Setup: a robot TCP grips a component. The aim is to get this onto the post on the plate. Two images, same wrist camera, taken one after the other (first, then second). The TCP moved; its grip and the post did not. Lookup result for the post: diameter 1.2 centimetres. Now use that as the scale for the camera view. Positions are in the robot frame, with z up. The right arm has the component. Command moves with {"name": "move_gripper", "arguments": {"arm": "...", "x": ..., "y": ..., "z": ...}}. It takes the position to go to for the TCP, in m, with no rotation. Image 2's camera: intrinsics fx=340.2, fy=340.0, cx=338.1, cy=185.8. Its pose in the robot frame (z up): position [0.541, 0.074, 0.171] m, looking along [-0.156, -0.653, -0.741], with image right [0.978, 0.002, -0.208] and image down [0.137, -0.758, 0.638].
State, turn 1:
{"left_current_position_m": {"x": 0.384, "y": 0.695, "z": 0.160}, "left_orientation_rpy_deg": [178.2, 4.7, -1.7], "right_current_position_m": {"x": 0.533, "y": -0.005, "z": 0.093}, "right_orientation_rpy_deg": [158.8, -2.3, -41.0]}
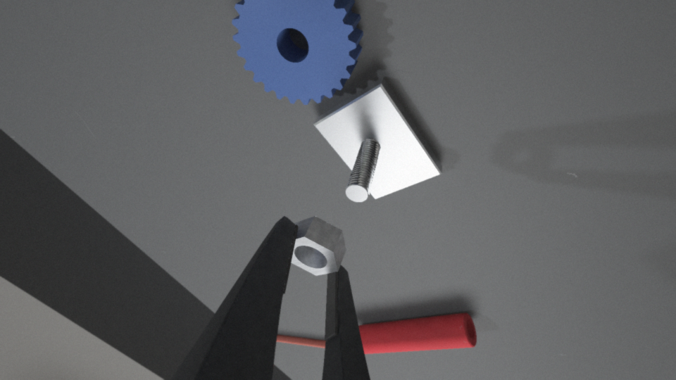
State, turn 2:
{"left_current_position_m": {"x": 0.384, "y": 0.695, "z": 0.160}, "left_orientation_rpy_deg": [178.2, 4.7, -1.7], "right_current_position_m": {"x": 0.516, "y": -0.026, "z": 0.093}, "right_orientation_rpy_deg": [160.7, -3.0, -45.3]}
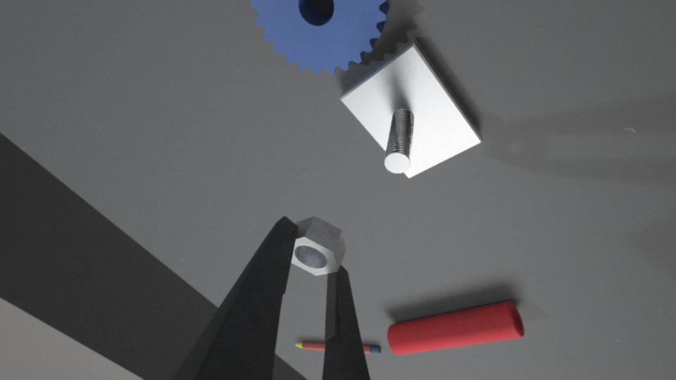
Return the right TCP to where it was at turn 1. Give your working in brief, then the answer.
Now at {"x": 0.516, "y": -0.026, "z": 0.093}
Move by {"x": 0.017, "y": 0.021, "z": 0.000}
x: 0.516 + 0.017 = 0.533
y: -0.026 + 0.021 = -0.005
z: 0.093 + 0.000 = 0.093
Final answer: {"name": "move_gripper", "arguments": {"arm": "right", "x": 0.533, "y": -0.005, "z": 0.093}}

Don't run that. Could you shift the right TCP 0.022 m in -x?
{"name": "move_gripper", "arguments": {"arm": "right", "x": 0.494, "y": -0.026, "z": 0.093}}
